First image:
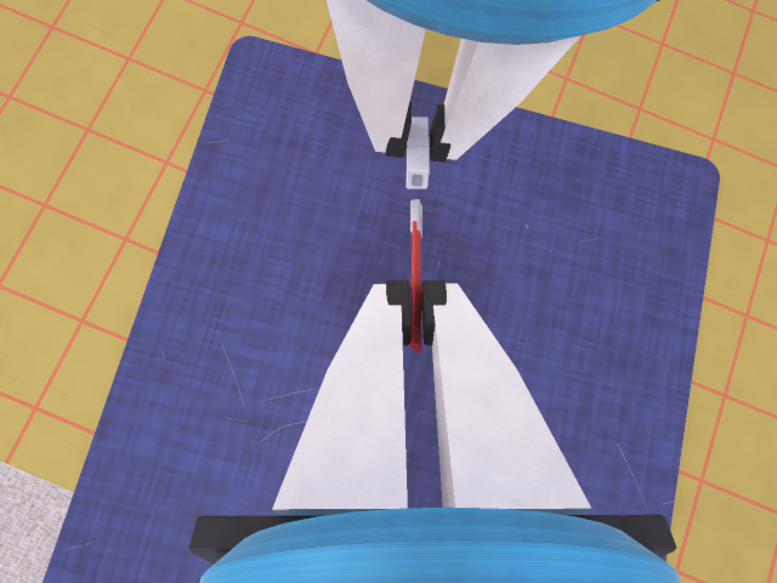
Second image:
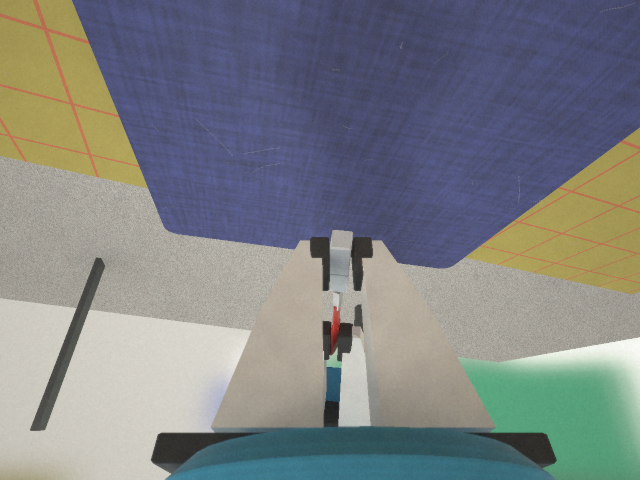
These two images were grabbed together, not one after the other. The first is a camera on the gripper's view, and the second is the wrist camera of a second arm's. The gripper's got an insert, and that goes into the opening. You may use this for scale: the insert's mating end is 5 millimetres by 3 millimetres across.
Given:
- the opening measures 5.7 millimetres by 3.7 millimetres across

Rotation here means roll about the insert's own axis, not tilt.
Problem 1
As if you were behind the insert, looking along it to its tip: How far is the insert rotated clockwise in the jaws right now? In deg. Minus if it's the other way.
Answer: -17.0

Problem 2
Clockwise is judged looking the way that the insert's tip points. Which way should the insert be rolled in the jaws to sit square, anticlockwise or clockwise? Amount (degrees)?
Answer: clockwise, 17.0°

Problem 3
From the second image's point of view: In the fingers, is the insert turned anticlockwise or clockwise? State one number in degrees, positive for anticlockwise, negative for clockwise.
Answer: -17.0
